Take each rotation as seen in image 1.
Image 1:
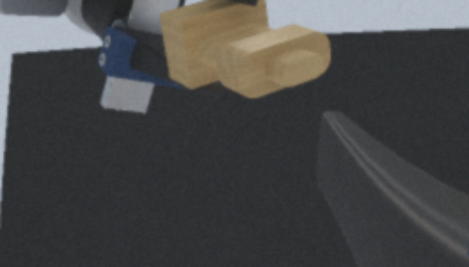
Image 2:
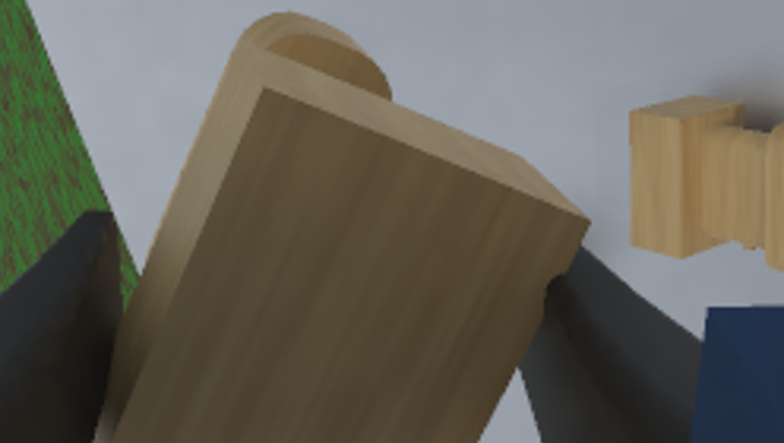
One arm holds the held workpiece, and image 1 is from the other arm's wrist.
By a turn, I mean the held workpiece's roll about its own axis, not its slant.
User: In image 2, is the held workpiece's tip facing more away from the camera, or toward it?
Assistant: Away

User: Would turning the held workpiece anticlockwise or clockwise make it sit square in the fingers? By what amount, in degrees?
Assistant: Clockwise, 25°

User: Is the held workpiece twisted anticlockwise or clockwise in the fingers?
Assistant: Anticlockwise
